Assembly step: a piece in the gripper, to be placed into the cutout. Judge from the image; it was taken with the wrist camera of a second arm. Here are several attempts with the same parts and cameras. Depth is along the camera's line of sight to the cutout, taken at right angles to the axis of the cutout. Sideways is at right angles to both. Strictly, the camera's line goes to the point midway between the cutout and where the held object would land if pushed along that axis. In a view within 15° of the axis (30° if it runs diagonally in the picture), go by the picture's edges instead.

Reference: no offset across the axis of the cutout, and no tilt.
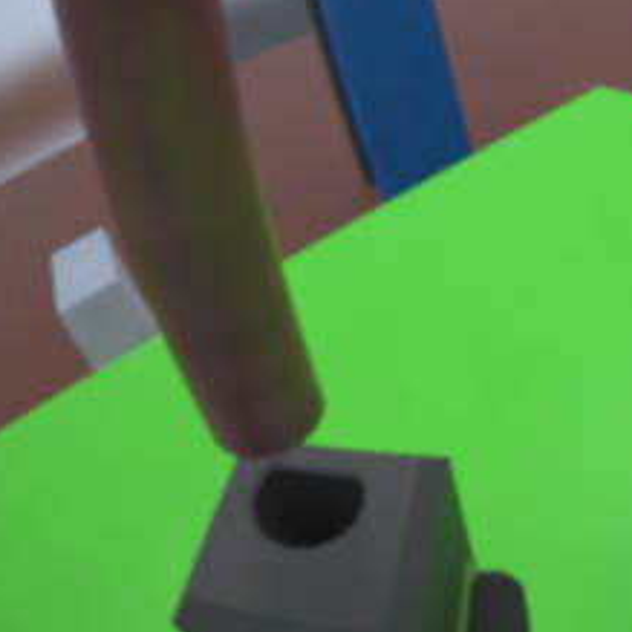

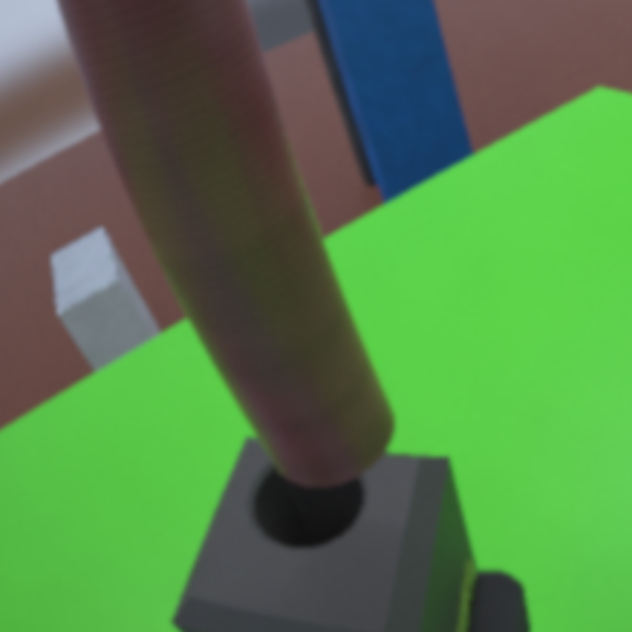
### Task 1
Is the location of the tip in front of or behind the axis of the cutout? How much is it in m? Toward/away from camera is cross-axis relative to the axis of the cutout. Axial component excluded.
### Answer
0.0050 m in front
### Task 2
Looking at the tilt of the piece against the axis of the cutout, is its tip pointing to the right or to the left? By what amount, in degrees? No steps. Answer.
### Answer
6 deg right
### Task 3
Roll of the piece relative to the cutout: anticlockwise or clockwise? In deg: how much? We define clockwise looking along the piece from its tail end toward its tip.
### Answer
0 deg
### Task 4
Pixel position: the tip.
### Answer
(331, 432)

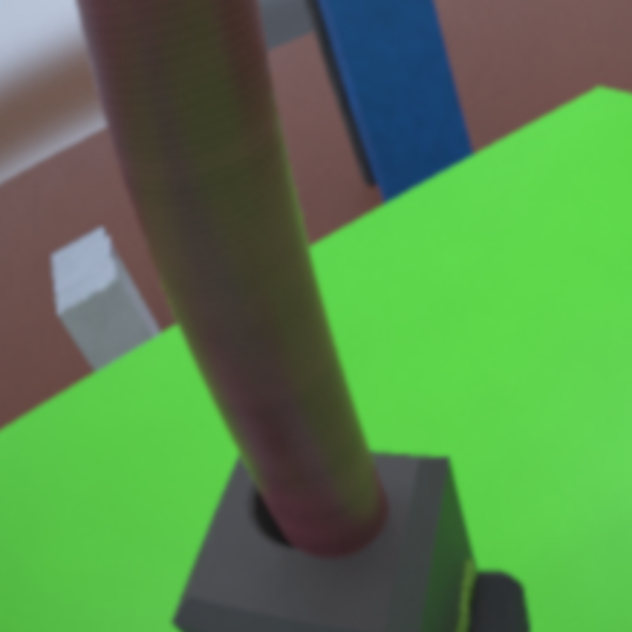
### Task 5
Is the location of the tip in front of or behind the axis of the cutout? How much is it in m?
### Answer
0.0027 m in front
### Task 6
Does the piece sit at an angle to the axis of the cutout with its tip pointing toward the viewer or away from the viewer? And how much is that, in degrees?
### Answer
0 deg
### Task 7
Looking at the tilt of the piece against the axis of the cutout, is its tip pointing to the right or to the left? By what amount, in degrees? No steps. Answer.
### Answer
0 deg
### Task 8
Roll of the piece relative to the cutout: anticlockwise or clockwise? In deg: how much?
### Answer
12 deg anticlockwise
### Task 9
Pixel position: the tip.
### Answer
(333, 510)

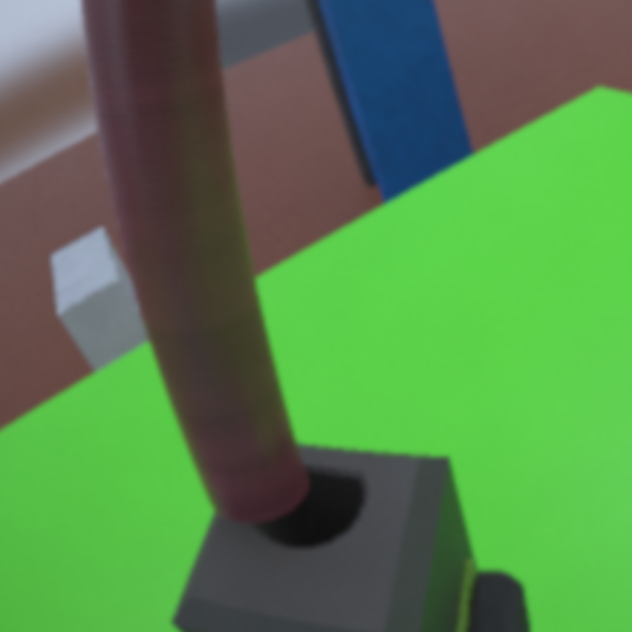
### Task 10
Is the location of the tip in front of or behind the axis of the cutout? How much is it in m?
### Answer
0.0029 m behind
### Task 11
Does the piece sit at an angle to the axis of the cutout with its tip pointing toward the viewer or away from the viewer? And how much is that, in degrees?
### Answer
8 deg toward
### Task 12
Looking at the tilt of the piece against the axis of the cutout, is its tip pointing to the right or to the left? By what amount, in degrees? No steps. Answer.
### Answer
7 deg left
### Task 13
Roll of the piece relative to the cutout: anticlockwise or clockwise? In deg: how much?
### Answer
21 deg clockwise
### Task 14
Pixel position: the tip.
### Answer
(257, 483)

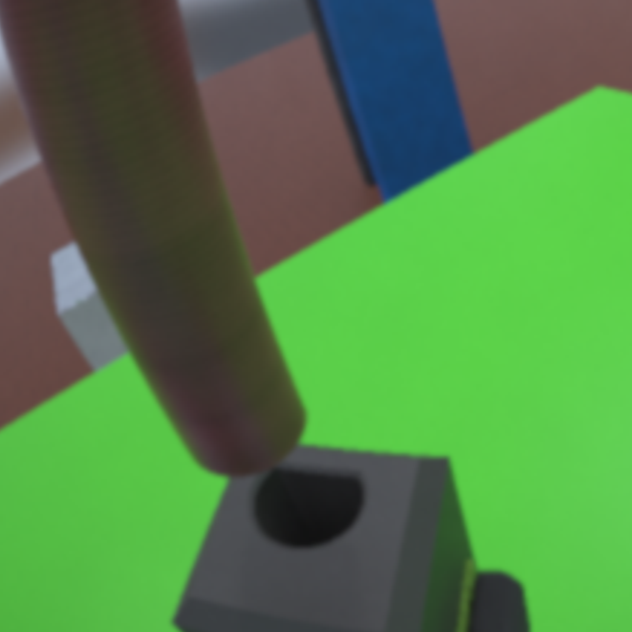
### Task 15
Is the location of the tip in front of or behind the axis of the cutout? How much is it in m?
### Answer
0.0022 m in front
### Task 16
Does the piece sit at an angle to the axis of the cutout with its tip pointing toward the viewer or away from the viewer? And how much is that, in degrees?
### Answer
2 deg away
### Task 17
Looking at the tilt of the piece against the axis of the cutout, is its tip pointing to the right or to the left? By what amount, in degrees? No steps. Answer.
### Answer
1 deg right
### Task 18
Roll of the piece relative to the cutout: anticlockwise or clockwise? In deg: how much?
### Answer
14 deg clockwise
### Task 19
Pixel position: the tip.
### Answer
(244, 423)

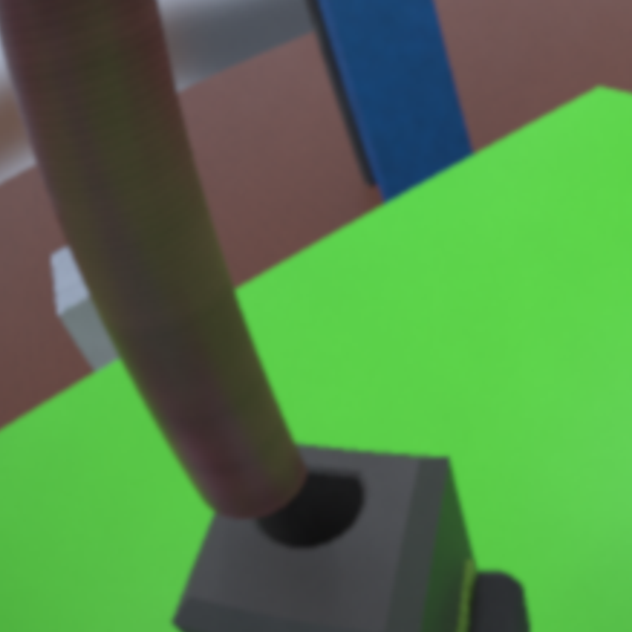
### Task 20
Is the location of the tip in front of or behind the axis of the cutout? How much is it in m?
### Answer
0.0008 m in front
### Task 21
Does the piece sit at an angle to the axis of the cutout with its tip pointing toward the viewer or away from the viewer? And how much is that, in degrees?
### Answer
0 deg
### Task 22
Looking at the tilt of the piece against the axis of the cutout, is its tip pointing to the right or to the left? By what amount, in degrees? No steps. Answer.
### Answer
0 deg
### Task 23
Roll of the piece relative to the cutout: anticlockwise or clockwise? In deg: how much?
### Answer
25 deg clockwise
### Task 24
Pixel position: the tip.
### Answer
(250, 469)

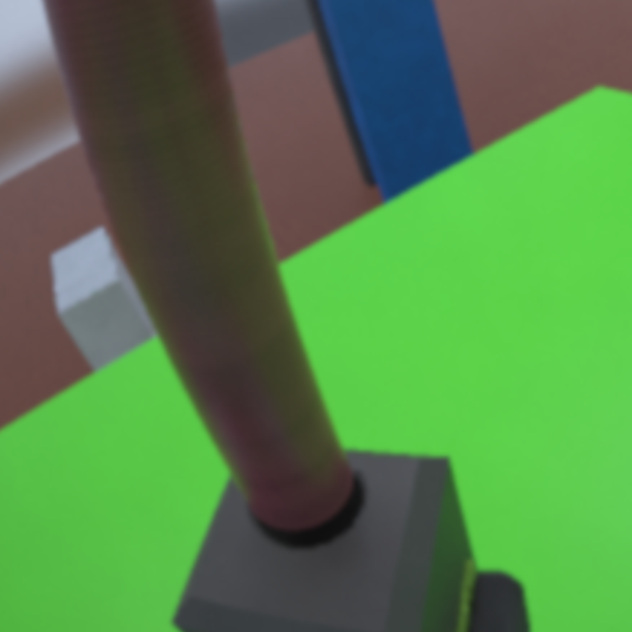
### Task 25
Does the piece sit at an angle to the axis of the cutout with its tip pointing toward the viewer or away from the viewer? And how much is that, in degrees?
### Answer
0 deg
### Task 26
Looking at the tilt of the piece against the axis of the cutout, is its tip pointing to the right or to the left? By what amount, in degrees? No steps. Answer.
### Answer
1 deg right
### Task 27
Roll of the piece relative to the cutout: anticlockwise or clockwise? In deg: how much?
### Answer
0 deg
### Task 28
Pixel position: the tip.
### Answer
(298, 482)

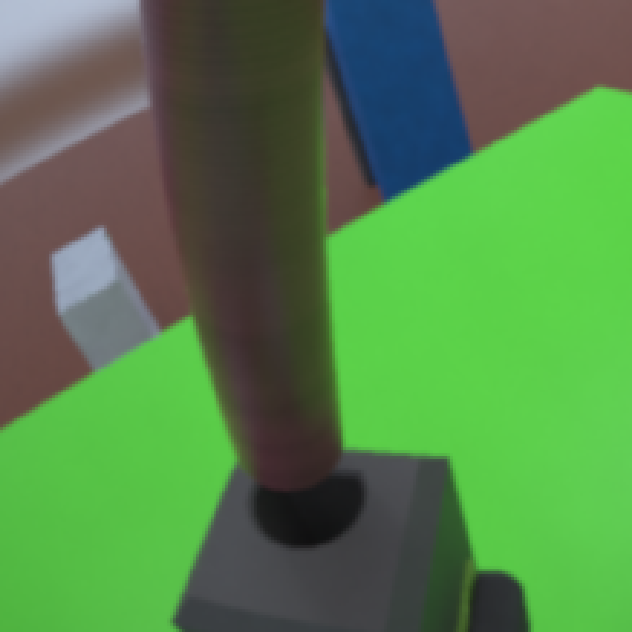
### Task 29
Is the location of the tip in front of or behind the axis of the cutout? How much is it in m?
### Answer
0.0019 m behind
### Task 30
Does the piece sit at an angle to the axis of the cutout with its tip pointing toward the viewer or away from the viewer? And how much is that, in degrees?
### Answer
10 deg away
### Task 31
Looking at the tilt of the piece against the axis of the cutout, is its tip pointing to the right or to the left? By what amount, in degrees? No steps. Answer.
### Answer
6 deg left
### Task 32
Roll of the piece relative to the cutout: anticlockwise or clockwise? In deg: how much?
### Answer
31 deg anticlockwise
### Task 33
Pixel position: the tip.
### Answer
(287, 440)
